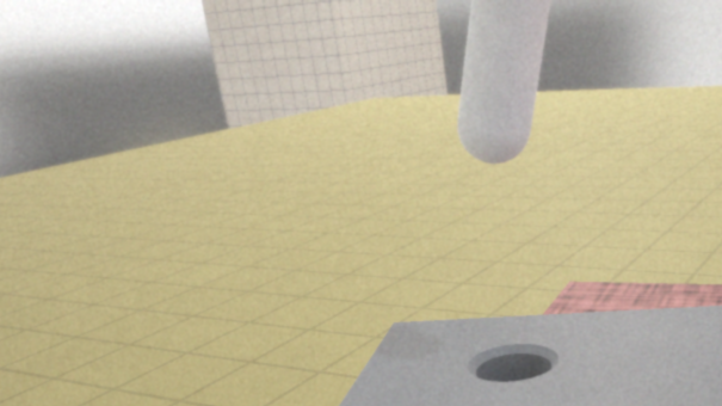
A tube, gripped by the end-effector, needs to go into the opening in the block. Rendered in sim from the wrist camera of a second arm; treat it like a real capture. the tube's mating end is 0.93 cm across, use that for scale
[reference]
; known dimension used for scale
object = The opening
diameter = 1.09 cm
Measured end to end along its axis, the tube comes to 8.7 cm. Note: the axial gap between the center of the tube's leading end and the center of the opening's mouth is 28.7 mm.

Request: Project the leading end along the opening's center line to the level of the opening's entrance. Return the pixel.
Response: (510,366)

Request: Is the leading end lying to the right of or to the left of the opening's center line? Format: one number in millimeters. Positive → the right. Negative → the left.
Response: 0

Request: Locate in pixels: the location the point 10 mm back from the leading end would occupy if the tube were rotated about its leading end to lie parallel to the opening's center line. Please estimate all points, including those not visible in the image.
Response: (480,81)

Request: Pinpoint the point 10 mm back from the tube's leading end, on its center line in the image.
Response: (500,82)

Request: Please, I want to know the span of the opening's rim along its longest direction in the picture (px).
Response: 77 px

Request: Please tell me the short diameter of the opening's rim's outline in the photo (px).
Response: 31 px

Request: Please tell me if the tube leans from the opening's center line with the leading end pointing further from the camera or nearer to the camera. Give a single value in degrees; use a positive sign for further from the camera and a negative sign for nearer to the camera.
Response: 3

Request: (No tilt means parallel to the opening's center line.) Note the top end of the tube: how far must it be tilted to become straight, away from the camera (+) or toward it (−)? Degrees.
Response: 3°

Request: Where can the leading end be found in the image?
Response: (489,162)

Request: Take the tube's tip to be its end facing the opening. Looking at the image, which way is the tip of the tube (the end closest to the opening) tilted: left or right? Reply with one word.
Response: left

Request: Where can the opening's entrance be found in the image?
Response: (513,361)

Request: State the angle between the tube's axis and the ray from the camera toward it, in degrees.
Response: 78 deg

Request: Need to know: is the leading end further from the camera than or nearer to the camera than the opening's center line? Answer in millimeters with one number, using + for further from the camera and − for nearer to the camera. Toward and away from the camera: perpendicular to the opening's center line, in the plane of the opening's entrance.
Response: -1
